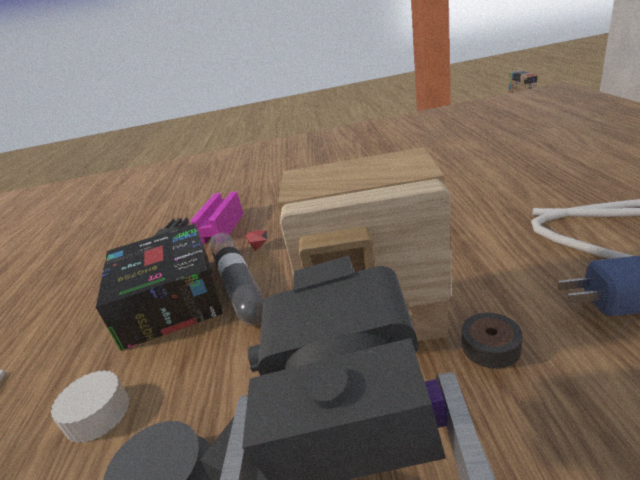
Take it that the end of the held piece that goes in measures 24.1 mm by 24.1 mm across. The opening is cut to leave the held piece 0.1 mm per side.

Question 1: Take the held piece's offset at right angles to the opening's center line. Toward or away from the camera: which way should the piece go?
Away from the camera
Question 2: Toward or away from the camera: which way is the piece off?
Toward the camera
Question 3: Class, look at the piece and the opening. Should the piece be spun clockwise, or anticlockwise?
clockwise
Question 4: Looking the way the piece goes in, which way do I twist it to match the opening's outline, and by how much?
Clockwise, 8°
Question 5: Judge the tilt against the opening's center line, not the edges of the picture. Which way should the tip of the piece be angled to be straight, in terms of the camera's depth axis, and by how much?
Away from the camera, 4°
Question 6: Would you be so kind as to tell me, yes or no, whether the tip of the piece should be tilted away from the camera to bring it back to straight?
Yes
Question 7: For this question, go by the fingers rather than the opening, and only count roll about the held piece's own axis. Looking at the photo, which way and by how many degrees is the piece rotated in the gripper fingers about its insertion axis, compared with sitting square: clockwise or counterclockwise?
counterclockwise, 8°
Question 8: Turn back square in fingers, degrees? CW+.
+8°
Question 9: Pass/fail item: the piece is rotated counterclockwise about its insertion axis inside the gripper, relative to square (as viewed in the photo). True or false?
True
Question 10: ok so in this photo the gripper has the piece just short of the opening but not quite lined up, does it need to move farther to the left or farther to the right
farther to the right
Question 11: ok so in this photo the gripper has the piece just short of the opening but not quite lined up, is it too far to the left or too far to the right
too far to the left
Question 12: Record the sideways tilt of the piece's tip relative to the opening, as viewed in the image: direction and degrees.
Left, 2°
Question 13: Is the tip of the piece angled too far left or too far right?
Too far left
